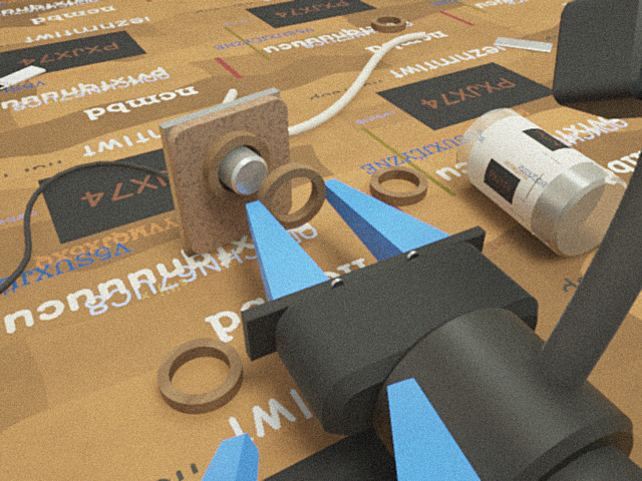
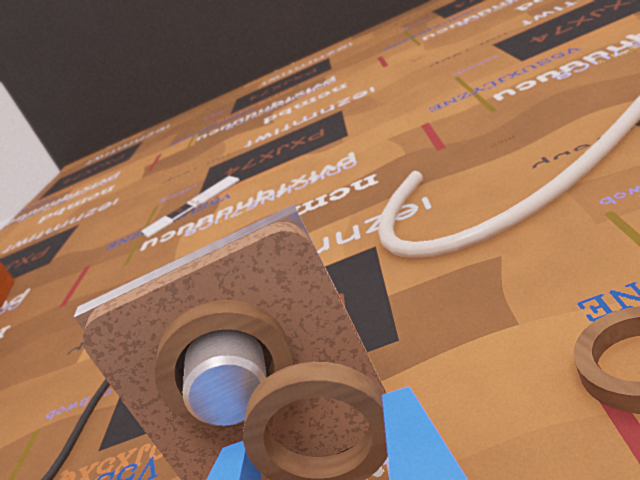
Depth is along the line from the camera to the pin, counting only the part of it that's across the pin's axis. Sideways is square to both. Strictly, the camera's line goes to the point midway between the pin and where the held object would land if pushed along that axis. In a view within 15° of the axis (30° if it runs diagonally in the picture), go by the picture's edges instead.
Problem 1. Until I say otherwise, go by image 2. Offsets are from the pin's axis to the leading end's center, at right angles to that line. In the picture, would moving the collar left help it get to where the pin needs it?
Yes
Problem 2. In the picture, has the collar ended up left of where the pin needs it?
No
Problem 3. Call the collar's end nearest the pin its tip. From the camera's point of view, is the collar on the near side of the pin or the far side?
The far side.
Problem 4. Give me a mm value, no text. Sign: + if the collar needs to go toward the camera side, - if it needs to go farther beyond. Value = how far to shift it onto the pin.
7
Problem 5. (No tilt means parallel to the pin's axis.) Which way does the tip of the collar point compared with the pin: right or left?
Right
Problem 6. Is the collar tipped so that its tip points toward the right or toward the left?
Its tip points toward the right.
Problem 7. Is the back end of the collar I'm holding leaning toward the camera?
No.
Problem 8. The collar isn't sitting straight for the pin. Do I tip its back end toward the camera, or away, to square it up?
Toward
